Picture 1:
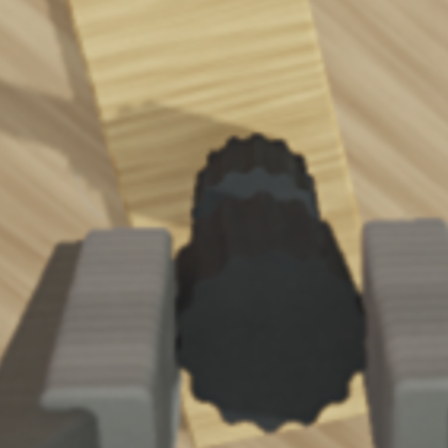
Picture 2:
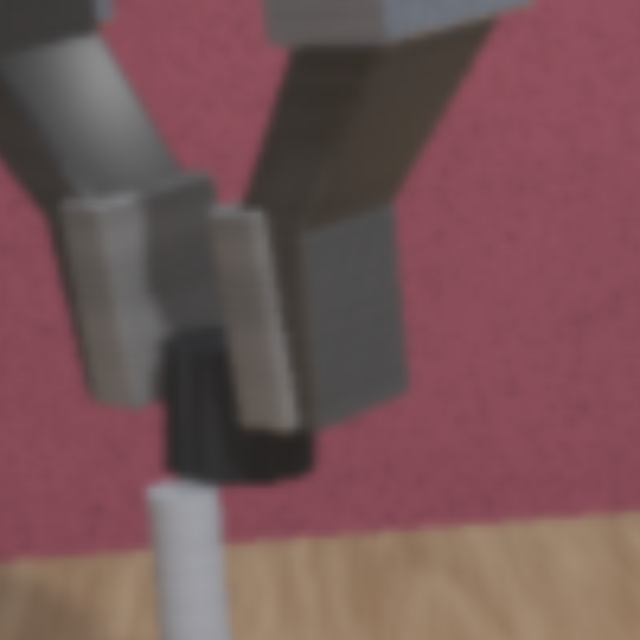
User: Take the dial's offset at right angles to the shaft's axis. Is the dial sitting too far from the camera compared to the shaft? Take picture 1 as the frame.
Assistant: No
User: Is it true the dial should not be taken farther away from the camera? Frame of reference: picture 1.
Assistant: No
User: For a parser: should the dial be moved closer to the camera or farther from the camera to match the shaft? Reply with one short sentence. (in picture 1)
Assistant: It should be moved farther from the camera.
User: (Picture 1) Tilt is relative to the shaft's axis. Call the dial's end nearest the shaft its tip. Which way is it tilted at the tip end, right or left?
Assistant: left
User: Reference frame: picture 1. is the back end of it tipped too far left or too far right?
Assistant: right
